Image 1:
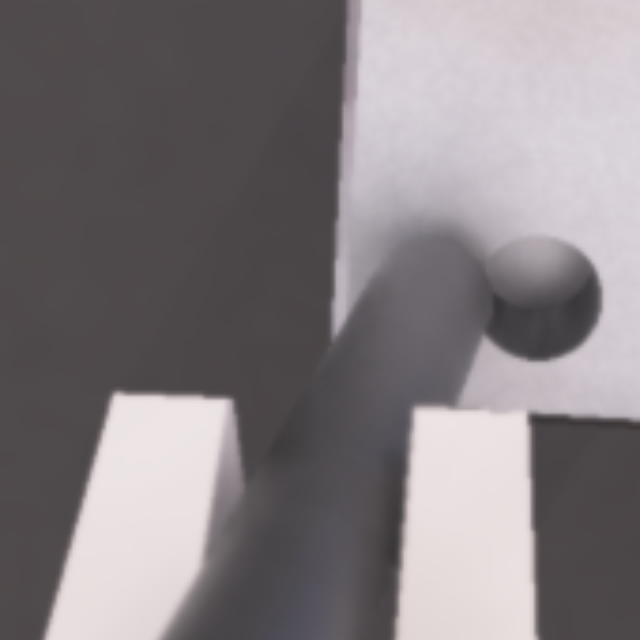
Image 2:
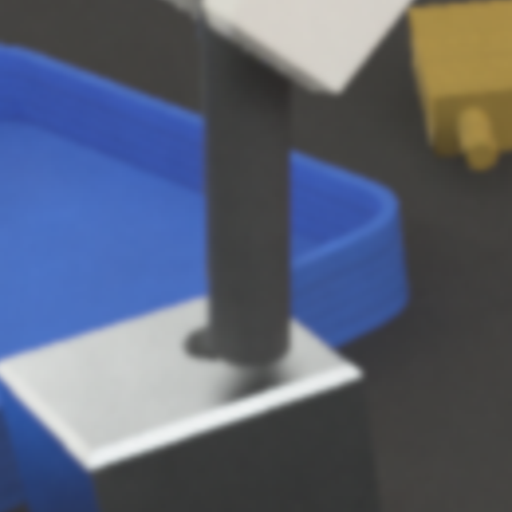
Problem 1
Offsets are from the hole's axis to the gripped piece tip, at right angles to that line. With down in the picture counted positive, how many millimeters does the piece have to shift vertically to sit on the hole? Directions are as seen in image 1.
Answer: 1 mm
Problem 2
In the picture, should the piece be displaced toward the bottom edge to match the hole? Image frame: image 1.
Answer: Yes
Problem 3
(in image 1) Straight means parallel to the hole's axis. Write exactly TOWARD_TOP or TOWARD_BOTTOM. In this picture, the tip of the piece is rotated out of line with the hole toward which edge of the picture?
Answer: TOWARD_TOP
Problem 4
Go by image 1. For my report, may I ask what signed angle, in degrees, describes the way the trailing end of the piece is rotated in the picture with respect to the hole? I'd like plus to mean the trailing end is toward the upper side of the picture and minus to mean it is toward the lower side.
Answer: -6°
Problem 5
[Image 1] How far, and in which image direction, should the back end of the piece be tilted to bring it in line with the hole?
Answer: 6° to the right
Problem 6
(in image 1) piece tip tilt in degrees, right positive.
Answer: 6
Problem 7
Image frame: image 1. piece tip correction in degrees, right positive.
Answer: -6
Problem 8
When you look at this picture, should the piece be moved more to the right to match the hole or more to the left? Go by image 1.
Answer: right
